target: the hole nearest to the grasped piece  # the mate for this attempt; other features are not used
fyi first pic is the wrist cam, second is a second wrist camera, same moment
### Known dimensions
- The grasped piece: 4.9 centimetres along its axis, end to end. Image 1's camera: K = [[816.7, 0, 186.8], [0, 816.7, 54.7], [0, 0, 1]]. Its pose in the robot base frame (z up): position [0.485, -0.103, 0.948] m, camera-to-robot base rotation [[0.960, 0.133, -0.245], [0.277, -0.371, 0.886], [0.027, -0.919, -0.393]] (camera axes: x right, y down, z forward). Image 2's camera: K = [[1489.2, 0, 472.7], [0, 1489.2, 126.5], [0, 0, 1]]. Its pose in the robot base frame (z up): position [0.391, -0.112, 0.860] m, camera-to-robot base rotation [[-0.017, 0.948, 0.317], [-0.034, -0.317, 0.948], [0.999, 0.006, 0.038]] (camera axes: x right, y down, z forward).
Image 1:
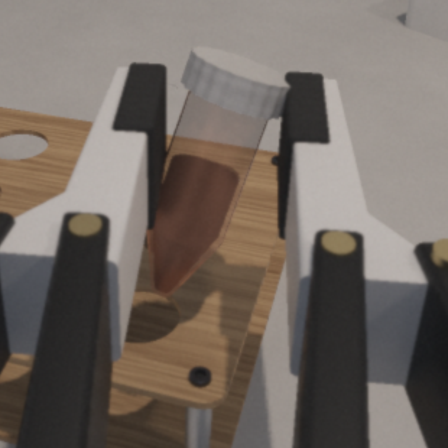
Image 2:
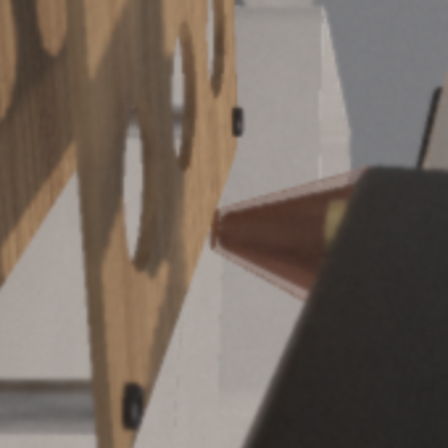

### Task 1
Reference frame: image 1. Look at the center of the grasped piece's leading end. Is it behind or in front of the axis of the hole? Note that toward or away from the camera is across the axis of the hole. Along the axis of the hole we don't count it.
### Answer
In front
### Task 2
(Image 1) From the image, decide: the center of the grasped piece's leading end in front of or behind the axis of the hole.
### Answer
In front
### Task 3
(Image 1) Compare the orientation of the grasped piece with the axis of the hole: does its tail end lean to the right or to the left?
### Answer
Right
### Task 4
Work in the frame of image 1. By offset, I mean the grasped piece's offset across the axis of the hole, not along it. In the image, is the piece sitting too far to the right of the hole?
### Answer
Yes
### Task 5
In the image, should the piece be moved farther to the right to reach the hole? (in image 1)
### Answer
No
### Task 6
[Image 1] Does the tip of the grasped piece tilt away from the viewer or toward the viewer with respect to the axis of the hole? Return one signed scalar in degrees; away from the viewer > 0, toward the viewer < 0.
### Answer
-11
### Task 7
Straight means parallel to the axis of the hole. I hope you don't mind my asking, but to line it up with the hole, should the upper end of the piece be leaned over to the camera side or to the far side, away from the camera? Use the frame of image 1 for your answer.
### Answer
Camera side
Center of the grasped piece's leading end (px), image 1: (161, 291)
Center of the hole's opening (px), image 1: (138, 313)
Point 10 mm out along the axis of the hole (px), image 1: (139, 273)
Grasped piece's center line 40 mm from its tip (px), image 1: (227, 108)
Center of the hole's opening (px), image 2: (141, 183)
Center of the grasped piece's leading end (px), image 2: (214, 229)
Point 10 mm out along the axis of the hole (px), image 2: (247, 183)
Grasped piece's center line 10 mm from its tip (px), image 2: (314, 241)
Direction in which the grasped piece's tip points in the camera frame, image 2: [-0.92, -0.14, -0.36]
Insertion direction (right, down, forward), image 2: [-1.00, -0.01, -0.04]
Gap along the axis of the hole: 6.7 mm
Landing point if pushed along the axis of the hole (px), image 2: (144, 229)
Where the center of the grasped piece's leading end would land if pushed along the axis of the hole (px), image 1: (160, 318)
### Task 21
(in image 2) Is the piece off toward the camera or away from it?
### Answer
away
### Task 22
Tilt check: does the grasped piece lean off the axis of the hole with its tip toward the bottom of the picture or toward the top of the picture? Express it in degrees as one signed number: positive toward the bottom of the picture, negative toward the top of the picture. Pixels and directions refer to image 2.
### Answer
-7
